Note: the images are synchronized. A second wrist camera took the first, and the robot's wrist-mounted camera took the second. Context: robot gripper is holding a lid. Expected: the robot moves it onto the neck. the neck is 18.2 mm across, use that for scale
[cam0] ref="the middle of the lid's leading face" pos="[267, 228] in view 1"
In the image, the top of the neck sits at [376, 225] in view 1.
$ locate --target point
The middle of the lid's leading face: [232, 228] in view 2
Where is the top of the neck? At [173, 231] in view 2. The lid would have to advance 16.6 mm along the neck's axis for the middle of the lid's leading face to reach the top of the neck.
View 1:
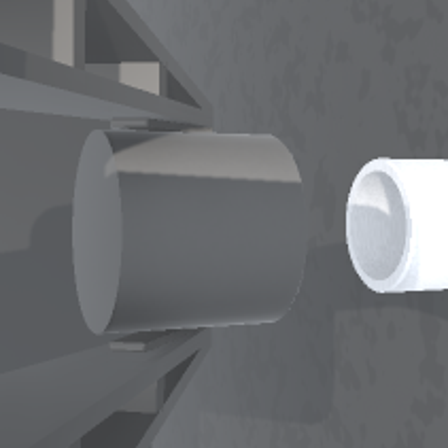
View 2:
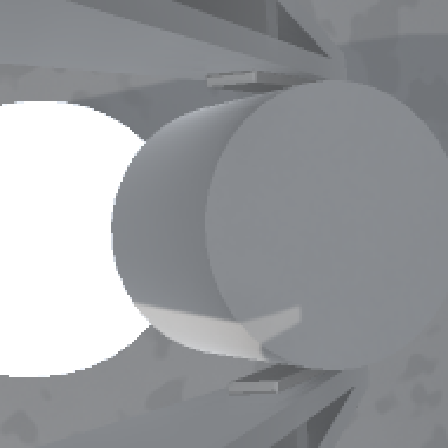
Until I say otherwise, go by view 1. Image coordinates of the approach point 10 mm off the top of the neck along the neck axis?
[311, 226]
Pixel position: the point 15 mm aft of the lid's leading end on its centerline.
[152, 230]
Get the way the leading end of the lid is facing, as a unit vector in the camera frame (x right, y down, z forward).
[0.89, 0.01, 0.45]
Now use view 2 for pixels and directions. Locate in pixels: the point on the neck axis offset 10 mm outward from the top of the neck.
[210, 230]
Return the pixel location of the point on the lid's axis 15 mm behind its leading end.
[303, 225]
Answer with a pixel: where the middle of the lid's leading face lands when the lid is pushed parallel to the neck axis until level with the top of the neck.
[168, 231]
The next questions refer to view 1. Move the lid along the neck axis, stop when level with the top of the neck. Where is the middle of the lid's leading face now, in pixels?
[379, 225]
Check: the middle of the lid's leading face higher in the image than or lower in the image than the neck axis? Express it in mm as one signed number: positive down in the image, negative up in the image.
0.1
